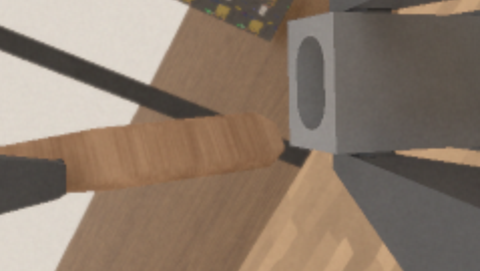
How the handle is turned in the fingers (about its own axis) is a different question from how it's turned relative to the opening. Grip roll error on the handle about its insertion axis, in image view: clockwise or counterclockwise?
counterclockwise

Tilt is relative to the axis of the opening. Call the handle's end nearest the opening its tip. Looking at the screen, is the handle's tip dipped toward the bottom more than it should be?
No

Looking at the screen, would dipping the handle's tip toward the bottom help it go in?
Yes

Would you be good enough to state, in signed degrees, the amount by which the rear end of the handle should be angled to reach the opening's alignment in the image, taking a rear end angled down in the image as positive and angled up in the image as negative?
-4°

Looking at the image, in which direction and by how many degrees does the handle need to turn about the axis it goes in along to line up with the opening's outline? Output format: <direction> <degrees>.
clockwise 30

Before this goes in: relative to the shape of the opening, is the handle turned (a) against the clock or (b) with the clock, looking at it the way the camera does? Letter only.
a

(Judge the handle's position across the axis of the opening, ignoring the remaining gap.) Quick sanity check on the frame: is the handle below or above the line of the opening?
Below

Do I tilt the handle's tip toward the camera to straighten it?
Yes.

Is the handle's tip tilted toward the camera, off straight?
No.
